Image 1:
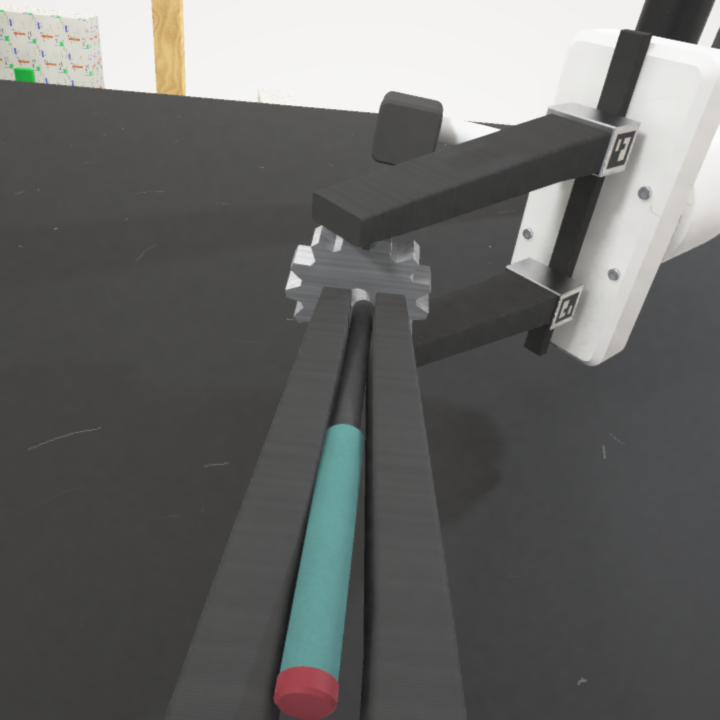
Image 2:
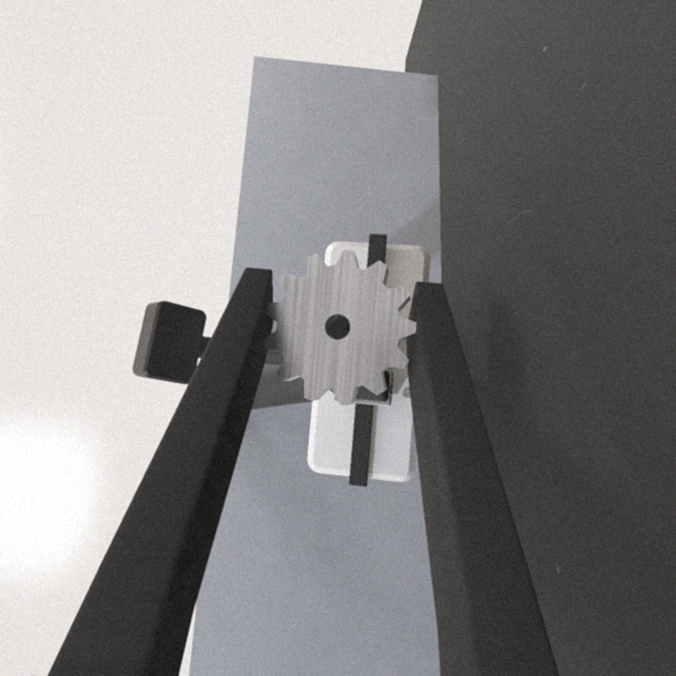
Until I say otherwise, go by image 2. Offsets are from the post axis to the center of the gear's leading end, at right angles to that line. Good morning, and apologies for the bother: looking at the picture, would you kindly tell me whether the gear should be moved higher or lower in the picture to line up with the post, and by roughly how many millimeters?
Lower, by 2.2 mm
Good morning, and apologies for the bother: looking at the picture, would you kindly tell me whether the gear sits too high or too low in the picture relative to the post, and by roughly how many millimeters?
Too high, by 2.2 mm
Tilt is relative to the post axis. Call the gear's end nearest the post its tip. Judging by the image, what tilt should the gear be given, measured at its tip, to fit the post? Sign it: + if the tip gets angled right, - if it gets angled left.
-8.6°
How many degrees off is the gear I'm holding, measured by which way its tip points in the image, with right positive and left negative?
8.6°
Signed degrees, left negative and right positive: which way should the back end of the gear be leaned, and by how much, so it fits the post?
+8.6°
